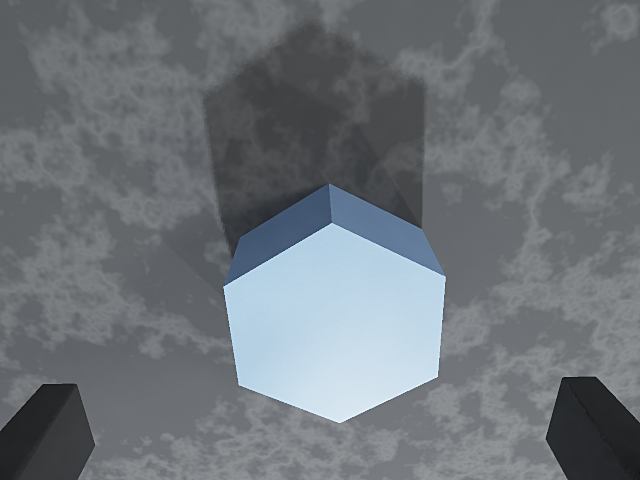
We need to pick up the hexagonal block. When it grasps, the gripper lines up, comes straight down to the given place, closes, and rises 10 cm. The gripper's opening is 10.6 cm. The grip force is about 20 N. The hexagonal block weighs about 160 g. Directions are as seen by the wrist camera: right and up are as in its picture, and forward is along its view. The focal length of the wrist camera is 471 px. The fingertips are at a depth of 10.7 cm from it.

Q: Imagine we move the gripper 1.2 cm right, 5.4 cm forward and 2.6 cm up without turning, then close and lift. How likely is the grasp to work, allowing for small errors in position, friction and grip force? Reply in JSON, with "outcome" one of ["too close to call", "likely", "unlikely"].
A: {"outcome": "likely"}

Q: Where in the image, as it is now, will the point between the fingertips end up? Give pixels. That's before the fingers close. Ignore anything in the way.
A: (356, 278)

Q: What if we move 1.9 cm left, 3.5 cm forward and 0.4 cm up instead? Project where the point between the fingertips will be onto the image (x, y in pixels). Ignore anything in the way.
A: (257, 356)

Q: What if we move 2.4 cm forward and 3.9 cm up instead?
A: (320, 242)
